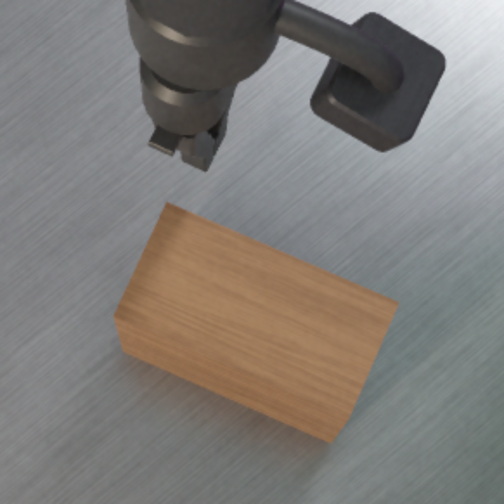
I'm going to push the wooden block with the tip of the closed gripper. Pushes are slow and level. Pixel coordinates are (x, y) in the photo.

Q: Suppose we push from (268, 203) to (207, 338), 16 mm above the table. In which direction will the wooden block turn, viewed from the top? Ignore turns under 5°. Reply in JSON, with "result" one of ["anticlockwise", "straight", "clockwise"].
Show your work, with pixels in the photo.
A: In the photo, it goes mostly down.
The center of mass is at (252, 328). Projected to the push's height, it's at (250, 340).
The push's line passes left of the center of mass.
Pushing down, left of the center of mass, turns it counterclockwise.
Answer: {"result": "anticlockwise"}
